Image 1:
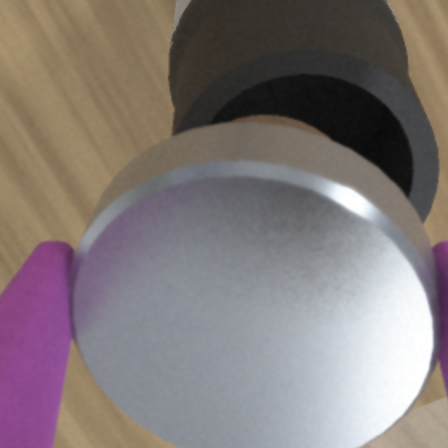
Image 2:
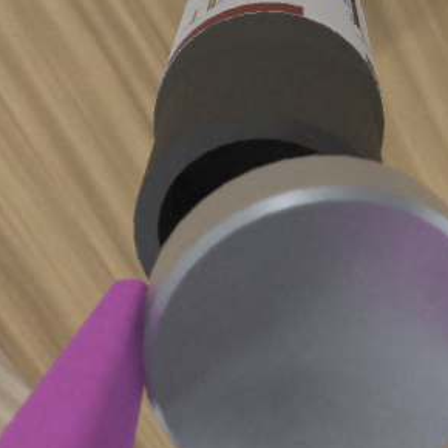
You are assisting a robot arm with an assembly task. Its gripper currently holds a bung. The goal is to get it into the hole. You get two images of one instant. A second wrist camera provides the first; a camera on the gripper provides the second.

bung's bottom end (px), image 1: [269, 192]
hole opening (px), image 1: [303, 175]
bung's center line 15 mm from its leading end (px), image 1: [257, 270]
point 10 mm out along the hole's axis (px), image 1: [310, 218]
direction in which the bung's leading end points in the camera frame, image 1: [0.13, -0.36, 0.92]
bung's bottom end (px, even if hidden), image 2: [296, 239]
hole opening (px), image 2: [263, 233]
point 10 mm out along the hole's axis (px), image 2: [260, 278]
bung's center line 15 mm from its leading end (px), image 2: [314, 305]
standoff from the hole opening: 2.8 mm
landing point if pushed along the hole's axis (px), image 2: [296, 227]
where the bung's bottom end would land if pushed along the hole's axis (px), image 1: [268, 181]

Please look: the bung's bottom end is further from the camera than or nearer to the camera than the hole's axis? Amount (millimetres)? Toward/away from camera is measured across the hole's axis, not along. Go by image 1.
0.3 mm further

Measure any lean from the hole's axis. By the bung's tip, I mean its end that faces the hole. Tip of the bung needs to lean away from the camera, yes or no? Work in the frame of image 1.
Yes

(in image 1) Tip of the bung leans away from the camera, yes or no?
No

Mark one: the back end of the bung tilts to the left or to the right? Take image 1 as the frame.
left

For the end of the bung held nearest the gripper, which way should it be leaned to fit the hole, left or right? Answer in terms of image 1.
right
